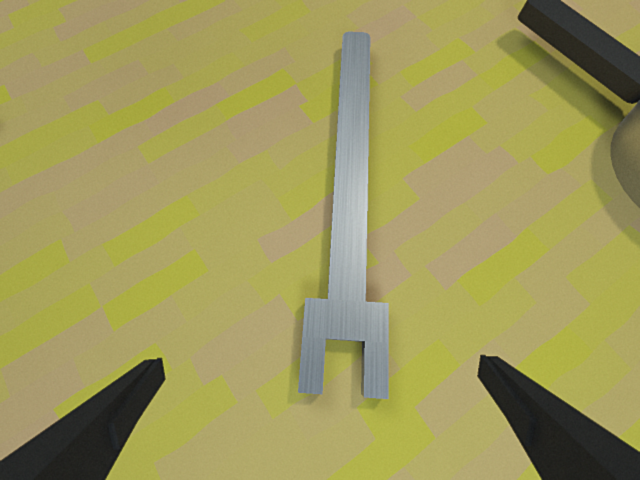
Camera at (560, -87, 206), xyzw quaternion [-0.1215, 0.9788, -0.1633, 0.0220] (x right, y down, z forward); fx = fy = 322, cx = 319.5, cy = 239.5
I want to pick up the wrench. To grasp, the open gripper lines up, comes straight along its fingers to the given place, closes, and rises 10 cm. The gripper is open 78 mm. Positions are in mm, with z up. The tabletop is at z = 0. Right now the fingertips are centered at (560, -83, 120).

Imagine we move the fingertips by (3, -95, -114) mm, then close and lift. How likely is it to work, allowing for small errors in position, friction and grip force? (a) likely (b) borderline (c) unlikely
a
